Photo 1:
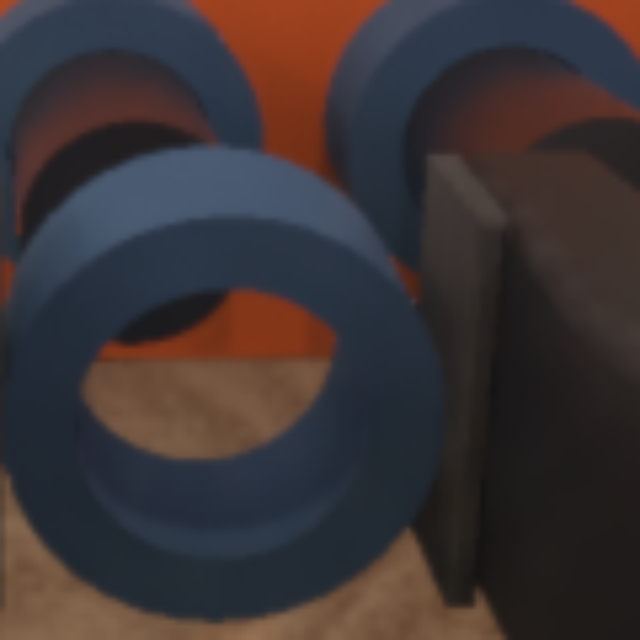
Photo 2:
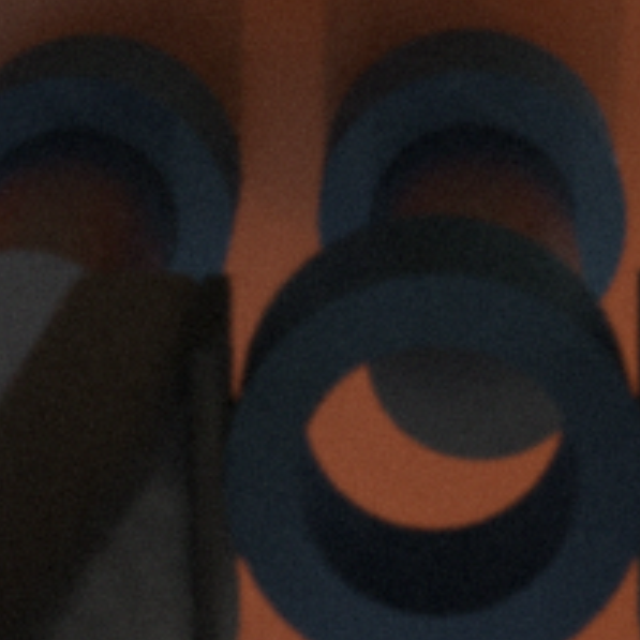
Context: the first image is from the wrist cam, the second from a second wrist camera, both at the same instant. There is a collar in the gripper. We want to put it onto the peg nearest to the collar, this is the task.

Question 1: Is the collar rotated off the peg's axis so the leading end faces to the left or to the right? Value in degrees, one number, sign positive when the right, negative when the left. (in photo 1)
+2

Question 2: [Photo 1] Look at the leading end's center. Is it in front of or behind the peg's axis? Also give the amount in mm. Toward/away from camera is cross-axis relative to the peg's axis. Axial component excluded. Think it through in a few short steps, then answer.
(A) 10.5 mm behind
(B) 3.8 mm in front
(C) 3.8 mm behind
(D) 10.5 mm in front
Photo 1: leading end at [201, 339], peg at [133, 235]
Photo 2: leading end at [434, 403], peg at [480, 354]
Let g be the gap along the axis, d the offset away from photo 1's camera, and s the offset to the right in photo 1
s ≈ 2.3 mm
In photo 1 it looks 7.6 mm out along the axis: 0.26 g + 0.97 d - 0.03 s = 7.6
In photo 2 it looks 3.0 mm out along the axis: 0.38 g - 0.89 d + 0.24 s = 3.0
Solving: g = 15.3 mm, d = 3.8 mm
Answer: C

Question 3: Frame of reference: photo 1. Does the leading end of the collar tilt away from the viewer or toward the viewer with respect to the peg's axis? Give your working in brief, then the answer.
If it were straight, the collar would be seen about 18° from end-on
It's seen about 22° from end-on
Its back end leans 22 - 18 = 4° away from the viewer, so its leading end points toward the viewer
Answer: toward

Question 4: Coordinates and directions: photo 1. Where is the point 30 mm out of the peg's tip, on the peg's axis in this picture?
[169, 365]

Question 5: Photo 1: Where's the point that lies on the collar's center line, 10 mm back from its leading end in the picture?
[215, 399]

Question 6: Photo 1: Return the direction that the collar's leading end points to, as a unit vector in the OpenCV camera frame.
[0.03, -0.38, 0.93]

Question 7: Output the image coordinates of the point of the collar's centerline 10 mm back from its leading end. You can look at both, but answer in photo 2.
[437, 457]

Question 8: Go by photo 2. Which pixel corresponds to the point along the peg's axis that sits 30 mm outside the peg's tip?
[491, 546]

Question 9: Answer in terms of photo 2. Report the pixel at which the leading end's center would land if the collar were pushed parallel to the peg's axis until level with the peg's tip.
[432, 316]

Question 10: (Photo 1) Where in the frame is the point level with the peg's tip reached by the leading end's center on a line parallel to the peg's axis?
[179, 274]

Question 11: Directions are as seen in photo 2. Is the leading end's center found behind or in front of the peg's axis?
in front

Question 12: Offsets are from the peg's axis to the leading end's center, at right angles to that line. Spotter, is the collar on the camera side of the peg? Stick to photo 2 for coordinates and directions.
Yes

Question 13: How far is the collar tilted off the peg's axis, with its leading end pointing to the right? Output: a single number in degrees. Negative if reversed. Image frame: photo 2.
-1
